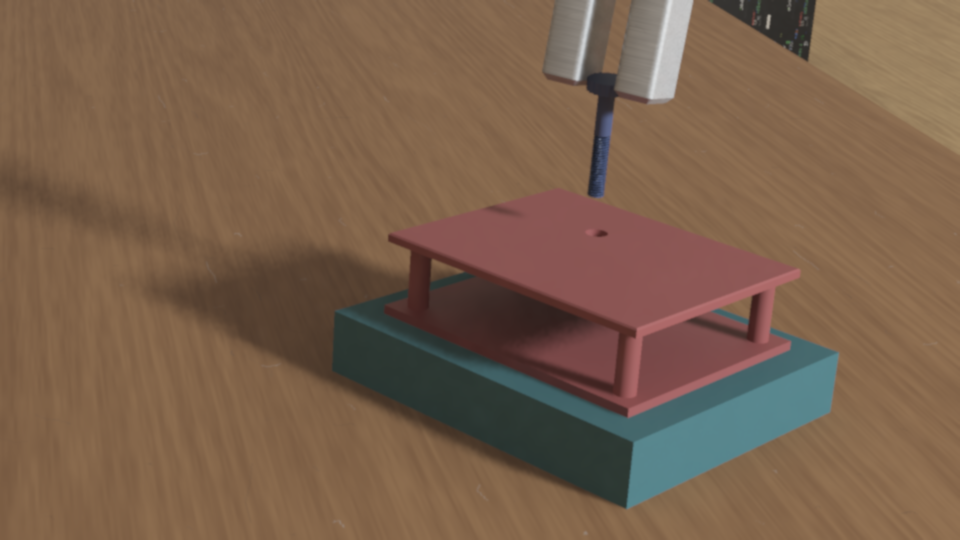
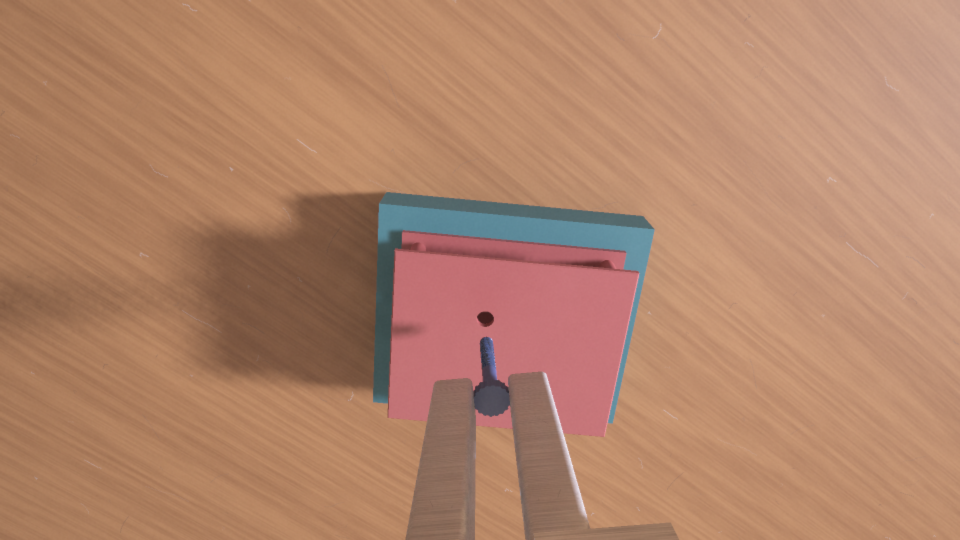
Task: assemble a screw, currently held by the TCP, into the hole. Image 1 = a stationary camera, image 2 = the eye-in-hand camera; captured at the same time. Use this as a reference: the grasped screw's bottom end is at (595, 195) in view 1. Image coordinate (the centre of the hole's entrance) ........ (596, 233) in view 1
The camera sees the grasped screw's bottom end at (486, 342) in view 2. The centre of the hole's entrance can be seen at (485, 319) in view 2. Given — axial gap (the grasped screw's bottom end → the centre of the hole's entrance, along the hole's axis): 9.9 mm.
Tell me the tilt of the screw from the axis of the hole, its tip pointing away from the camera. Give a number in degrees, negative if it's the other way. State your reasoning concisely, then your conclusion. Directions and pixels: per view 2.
If it were straight, the screw would be seen about 29° from end-on
It's seen about 32° from end-on
Its back end leans 32 - 29 = 3° farther from the camera, so its tip points closer to the camera
Final answer: -3

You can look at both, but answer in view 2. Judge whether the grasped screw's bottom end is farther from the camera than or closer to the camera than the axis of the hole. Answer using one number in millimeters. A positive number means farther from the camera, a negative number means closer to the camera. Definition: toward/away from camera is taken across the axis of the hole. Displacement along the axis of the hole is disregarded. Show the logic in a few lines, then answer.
View 2: tip at (486, 342), hole at (485, 319)
View 1: tip at (595, 195), hole at (596, 233)
Let g be the gap along the axis, d the offset away from view 2's camera, and s the offset to the right in view 2
s ≈ 0.3 mm
In view 2 it looks 6.7 mm out along the axis: 0.45 g + 0.89 d = 6.7
In view 1 it looks 8.7 mm out along the axis: 0.95 g - 0.27 d - 0.17 s = 8.7
Solving: g = 9.9 mm, d = 2.5 mm
Final answer: 2.5

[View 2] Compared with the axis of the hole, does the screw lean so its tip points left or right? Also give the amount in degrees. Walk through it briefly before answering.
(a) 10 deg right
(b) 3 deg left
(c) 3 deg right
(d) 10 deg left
Tip at (486, 342)
20 mm back along its center line: (490, 382)
If it were straight, that would be at (486, 379)
The difference has a component of 3.9 px right
At about 3.83 px/mm, that's 3.9 / 3.83 = 1.0 mm
Its back end leans asin(1.0 / 20) = 3° that way, so its tip points left
Final answer: b
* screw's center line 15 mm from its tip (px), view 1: (602, 133)
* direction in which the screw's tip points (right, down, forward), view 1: [-0.08, 0.91, 0.41]
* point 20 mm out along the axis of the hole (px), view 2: (485, 351)
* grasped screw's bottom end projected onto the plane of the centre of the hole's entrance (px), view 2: (486, 326)
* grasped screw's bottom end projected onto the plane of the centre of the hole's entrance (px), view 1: (591, 235)
